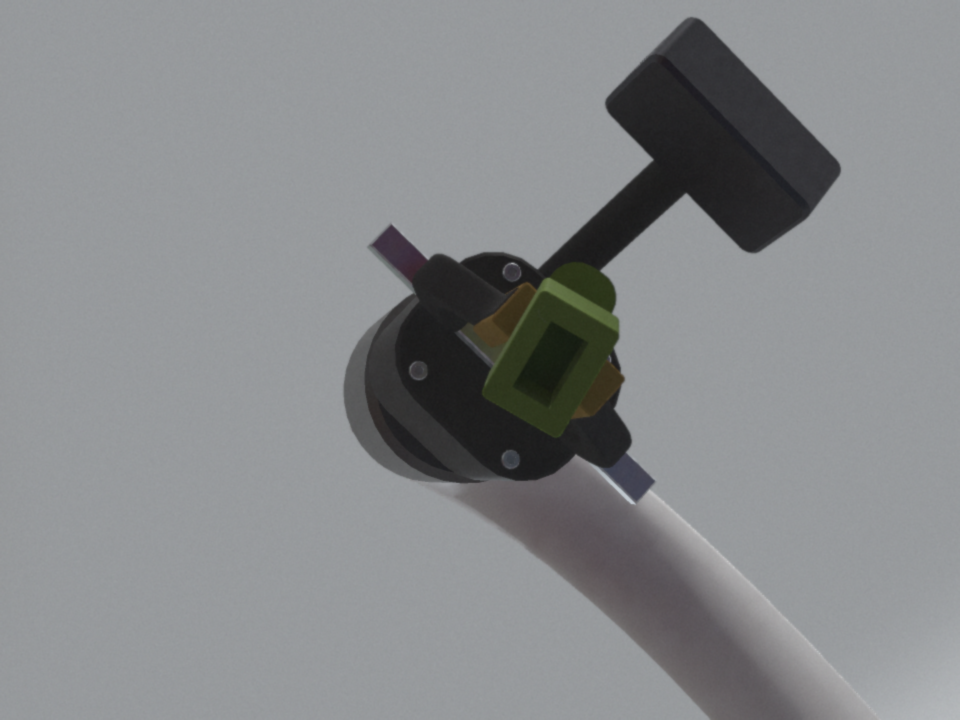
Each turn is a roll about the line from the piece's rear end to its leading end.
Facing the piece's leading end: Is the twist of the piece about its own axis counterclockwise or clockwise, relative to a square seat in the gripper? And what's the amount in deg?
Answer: Counterclockwise, 14.6 degrees

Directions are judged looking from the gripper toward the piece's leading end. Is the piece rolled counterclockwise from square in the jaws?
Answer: No
